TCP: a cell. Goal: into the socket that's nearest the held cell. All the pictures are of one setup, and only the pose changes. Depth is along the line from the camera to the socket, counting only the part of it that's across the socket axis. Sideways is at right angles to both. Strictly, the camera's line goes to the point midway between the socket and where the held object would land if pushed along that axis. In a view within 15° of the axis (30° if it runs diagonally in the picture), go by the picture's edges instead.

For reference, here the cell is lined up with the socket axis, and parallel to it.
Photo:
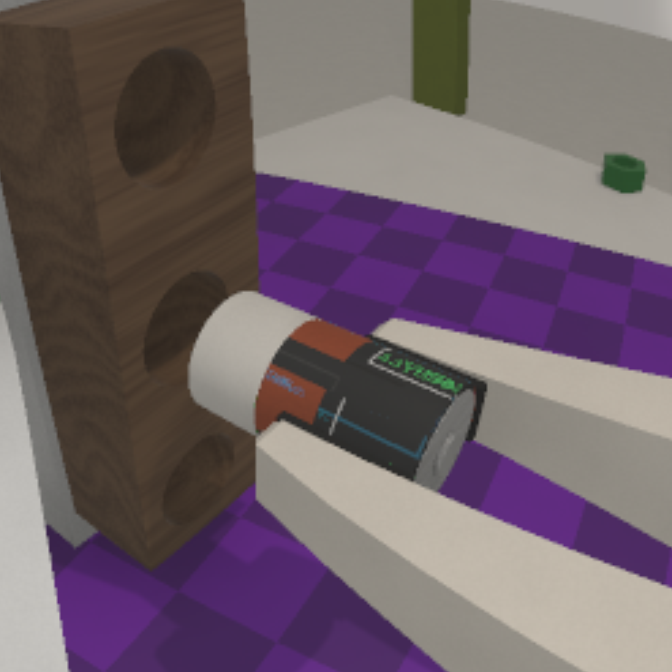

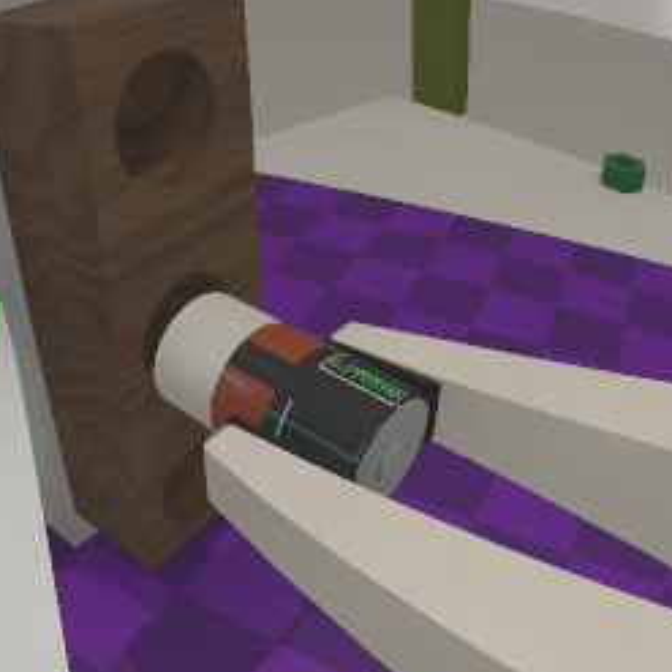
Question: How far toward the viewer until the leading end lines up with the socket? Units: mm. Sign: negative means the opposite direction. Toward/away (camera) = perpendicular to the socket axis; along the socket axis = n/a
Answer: +1.1
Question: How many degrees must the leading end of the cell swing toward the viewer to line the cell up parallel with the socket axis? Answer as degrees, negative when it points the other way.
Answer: +3
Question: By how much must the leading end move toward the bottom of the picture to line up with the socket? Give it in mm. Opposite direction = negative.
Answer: -2.7
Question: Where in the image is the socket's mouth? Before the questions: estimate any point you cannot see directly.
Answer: (188, 329)
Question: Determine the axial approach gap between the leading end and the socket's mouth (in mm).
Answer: 3.9

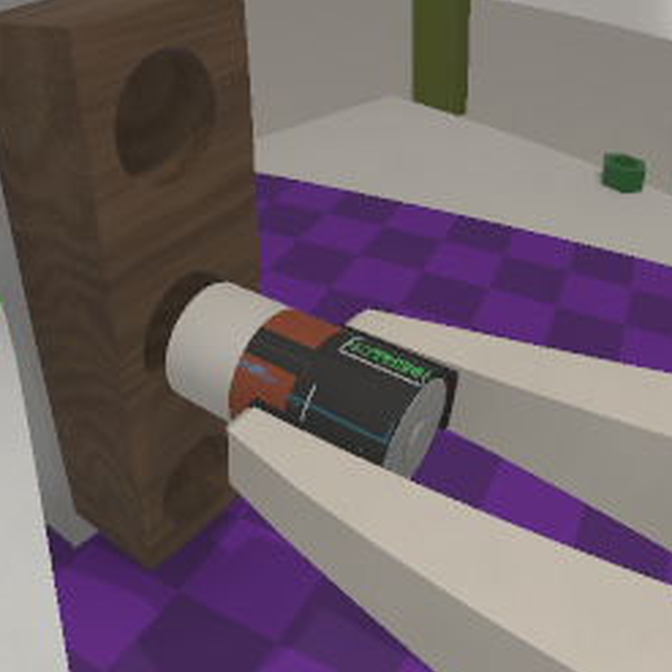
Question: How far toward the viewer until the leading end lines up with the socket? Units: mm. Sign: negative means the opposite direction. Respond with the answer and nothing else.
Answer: -0.1
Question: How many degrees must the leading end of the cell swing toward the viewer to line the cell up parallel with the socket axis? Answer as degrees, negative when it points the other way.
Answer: 0
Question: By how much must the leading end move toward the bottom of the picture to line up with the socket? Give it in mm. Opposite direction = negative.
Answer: -0.2
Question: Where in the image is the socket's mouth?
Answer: (188, 329)
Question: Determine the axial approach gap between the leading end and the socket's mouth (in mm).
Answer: 5.8

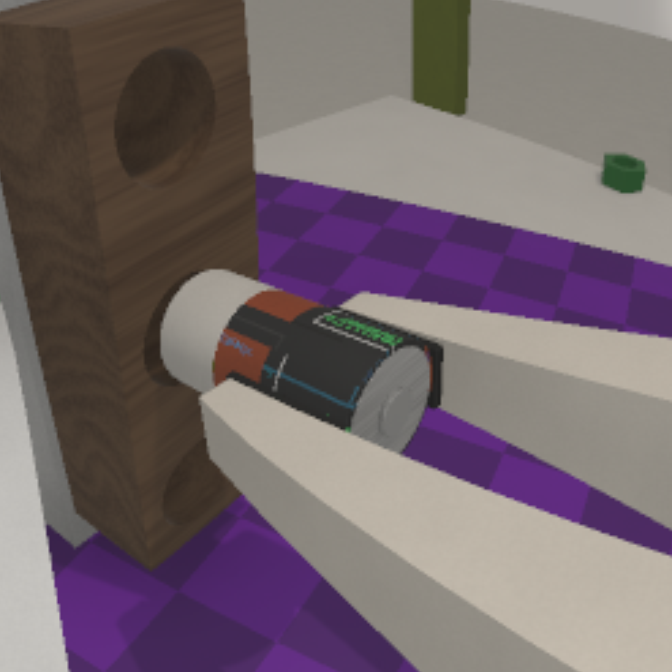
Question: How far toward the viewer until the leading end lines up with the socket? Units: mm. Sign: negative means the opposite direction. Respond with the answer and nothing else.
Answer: +2.4
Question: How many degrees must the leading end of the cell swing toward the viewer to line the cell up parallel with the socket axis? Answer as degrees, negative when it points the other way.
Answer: +10
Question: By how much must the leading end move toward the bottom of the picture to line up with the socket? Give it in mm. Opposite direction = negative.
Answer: +2.2
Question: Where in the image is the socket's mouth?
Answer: (188, 329)
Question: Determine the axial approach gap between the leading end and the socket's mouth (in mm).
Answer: 2.3

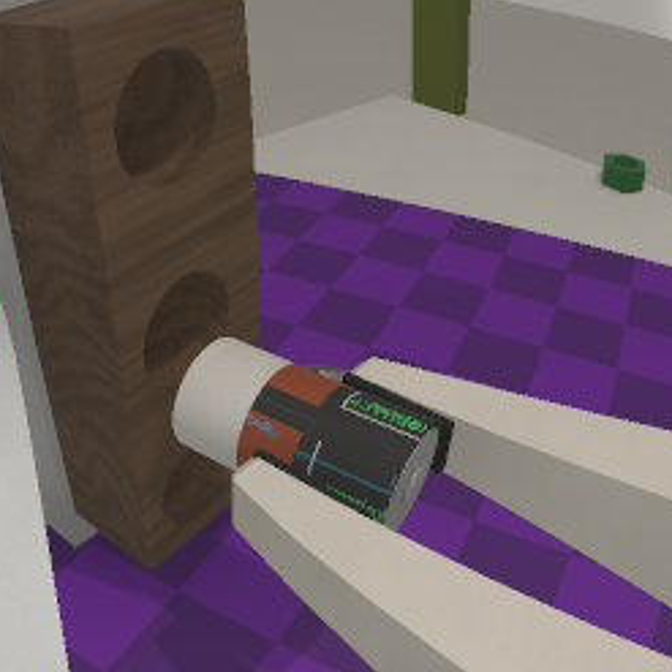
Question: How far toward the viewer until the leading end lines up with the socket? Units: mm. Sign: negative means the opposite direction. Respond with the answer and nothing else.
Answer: +9.6
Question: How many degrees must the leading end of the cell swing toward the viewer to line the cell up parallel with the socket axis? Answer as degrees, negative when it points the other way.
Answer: -4
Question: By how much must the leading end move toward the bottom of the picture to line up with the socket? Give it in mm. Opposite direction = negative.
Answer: -10.0
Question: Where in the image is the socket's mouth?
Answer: (188, 329)
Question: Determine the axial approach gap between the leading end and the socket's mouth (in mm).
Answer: 5.9

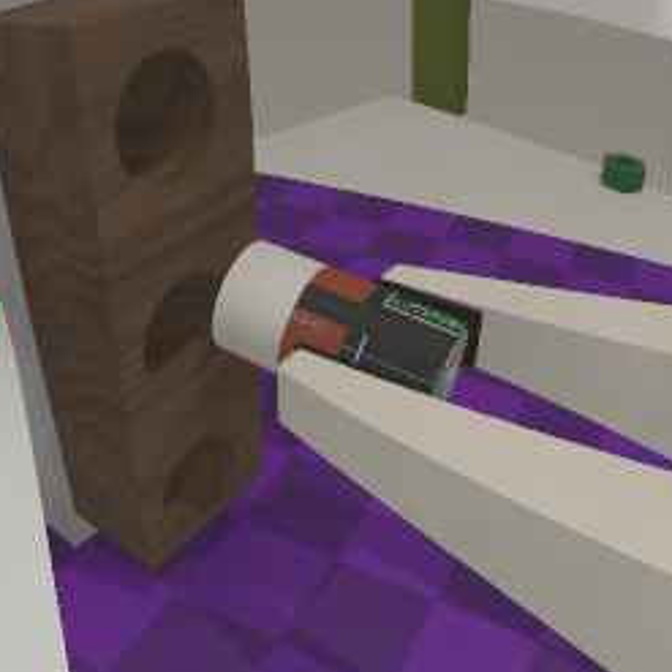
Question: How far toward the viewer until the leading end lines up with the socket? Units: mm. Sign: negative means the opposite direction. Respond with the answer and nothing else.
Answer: +11.0
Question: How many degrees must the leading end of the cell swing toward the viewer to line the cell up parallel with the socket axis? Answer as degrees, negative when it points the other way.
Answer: -9
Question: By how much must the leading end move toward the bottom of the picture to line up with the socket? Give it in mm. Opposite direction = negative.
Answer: +12.1
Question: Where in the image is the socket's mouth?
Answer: (188, 329)
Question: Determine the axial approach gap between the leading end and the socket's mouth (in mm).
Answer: 2.0
